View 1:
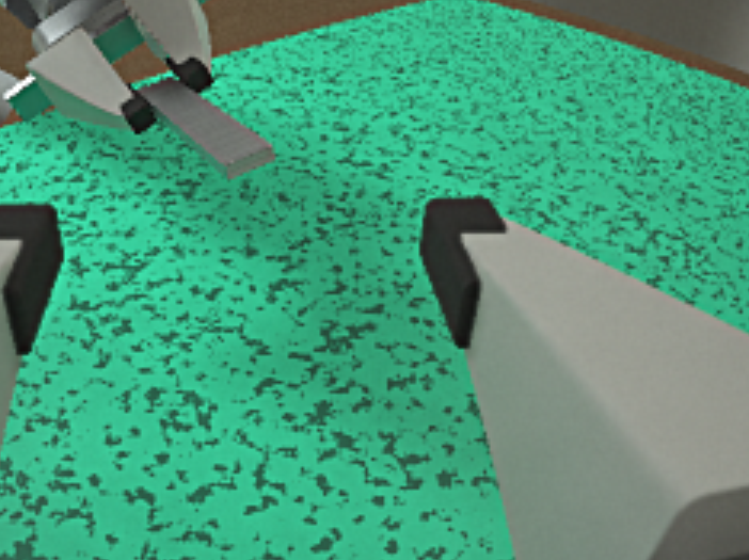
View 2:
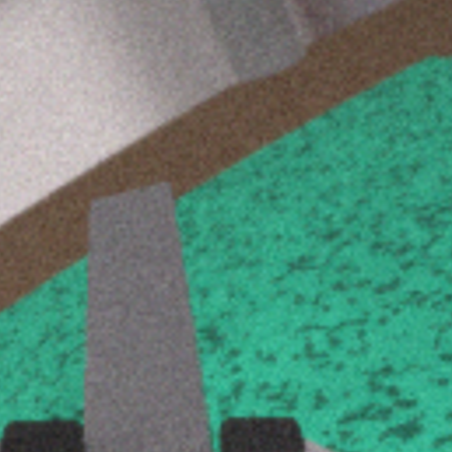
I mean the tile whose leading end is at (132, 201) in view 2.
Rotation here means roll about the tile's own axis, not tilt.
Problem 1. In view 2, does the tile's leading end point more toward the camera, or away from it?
away
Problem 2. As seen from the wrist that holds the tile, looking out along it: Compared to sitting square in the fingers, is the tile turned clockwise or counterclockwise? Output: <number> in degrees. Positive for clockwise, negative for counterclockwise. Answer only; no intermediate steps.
-14
